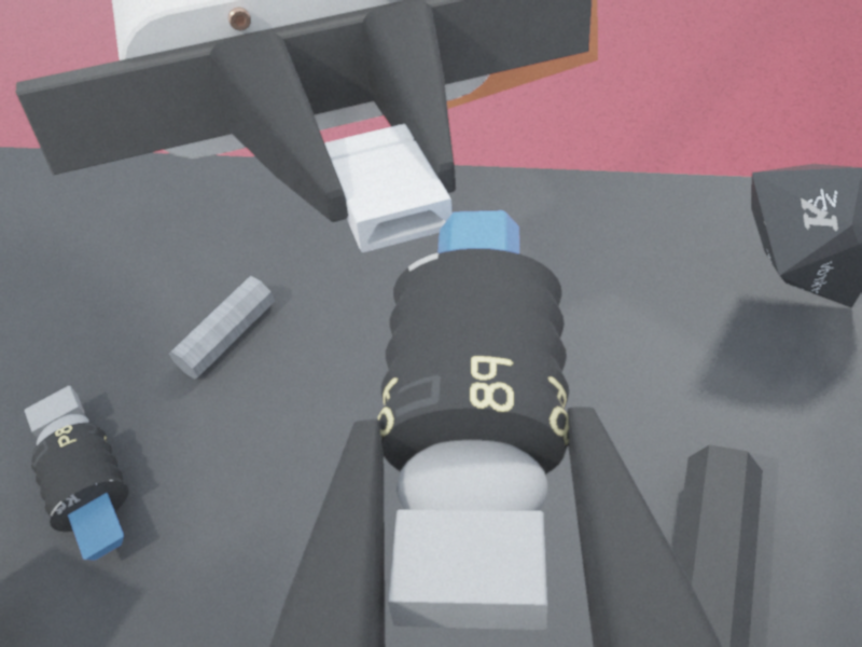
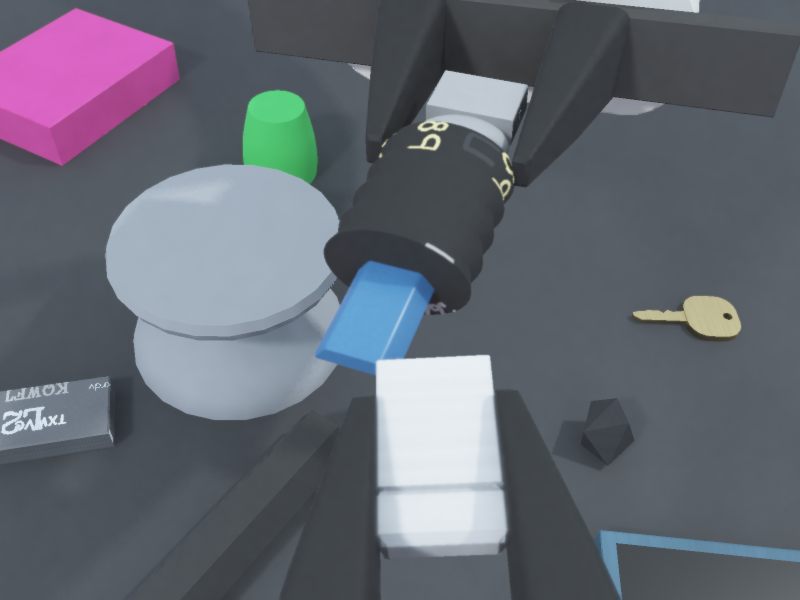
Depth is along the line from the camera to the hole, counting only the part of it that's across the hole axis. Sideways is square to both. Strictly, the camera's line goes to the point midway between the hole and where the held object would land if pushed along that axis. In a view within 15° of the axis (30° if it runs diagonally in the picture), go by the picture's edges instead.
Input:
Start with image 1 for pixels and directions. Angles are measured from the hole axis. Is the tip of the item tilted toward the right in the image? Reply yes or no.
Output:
yes
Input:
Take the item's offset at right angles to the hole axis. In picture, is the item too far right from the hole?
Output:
Yes
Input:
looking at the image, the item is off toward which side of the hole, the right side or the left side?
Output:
the right side
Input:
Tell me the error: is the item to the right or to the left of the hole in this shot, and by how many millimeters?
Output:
To the right, 12.1 millimeters
